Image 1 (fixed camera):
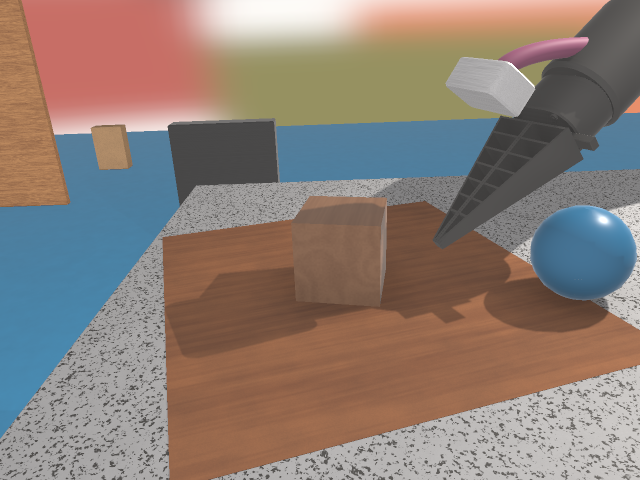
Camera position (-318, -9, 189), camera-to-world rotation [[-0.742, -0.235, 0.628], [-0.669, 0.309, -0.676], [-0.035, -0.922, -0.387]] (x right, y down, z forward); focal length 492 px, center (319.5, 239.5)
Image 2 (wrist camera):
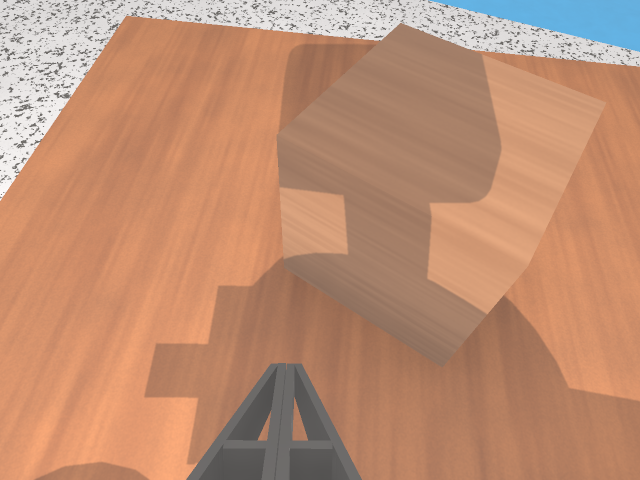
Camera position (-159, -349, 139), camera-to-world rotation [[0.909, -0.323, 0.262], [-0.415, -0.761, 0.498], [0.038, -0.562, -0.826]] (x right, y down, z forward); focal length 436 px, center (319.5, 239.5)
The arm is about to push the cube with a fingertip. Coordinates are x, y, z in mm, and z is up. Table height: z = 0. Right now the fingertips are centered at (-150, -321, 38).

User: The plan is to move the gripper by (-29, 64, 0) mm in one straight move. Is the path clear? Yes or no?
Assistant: Yes

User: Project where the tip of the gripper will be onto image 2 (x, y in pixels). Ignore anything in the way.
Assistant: (107, 211)

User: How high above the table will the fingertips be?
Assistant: 38 mm

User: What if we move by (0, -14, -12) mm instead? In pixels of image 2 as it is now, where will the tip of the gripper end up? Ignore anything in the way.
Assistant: (309, 447)

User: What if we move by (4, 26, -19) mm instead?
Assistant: (265, 311)
